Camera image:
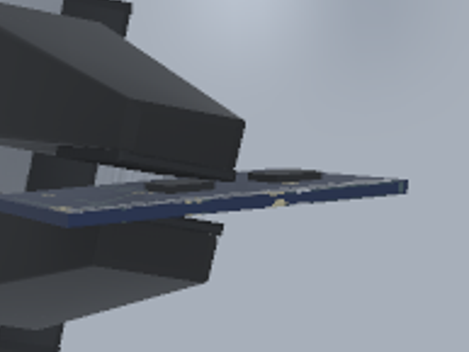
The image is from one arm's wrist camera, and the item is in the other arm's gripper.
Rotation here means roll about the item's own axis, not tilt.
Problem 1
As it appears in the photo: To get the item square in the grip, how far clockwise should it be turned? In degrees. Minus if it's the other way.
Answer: 14.0
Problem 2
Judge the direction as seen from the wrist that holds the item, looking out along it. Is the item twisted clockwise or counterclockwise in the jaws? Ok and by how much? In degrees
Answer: Clockwise, 14.0 deg
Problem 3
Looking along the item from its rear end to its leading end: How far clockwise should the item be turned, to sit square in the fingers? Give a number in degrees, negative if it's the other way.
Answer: -14.0
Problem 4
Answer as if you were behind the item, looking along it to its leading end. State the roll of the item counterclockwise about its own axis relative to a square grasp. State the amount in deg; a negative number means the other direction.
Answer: -14.0
